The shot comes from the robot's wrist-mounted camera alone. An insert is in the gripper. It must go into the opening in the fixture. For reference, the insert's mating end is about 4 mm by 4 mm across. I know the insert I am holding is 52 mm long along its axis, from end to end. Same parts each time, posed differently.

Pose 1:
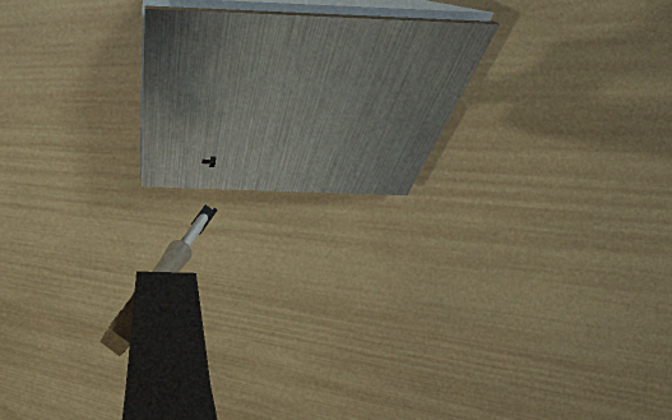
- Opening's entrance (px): x=208, y=161

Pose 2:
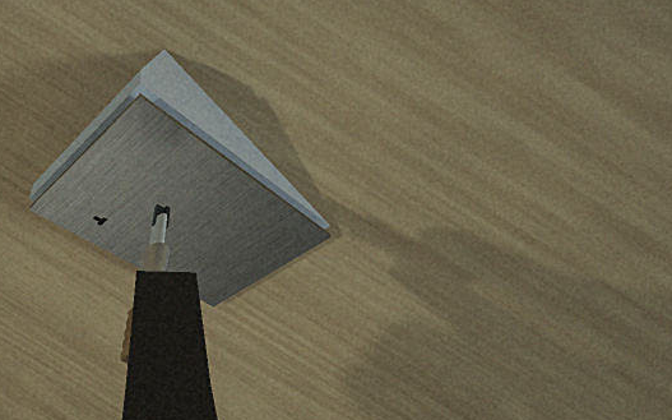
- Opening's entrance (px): x=99, y=219

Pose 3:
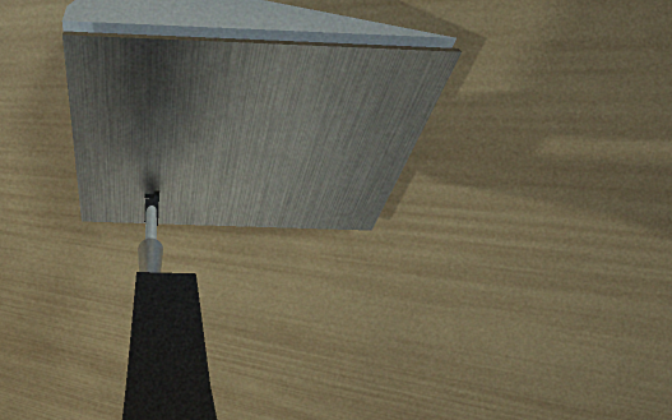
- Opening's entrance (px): x=151, y=195

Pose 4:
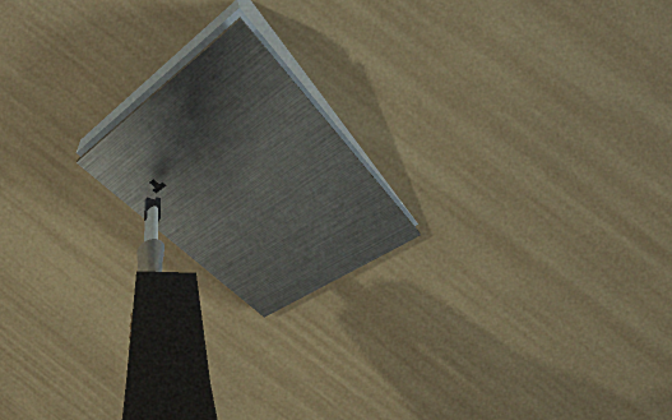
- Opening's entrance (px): x=156, y=185

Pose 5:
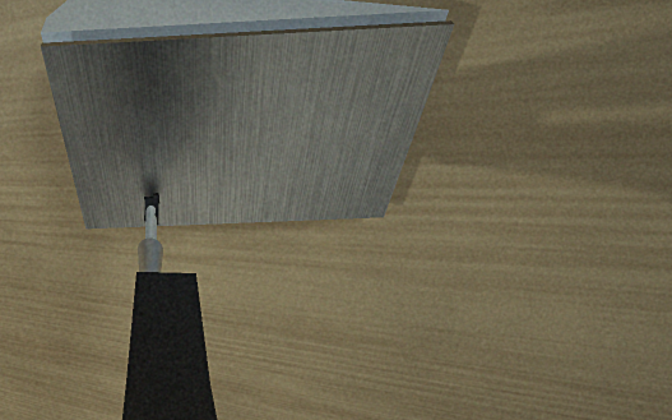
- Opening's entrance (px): x=151, y=198

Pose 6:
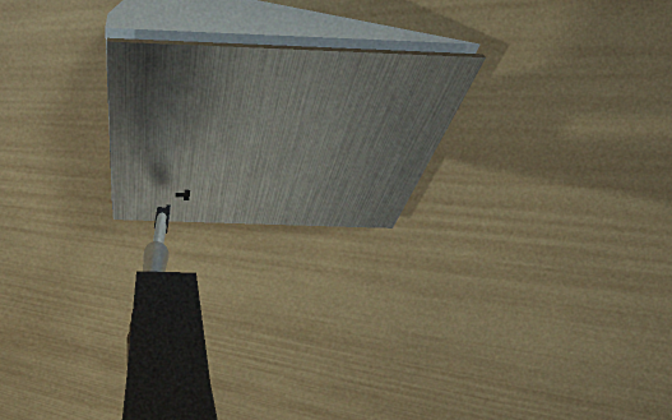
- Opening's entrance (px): x=182, y=194

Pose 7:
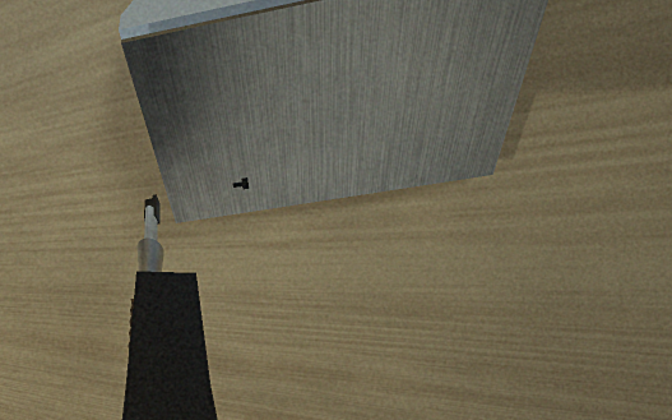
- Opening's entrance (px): x=240, y=184

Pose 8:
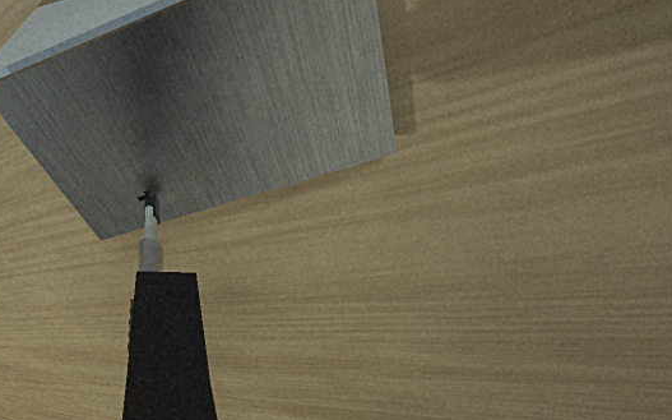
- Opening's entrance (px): x=145, y=197
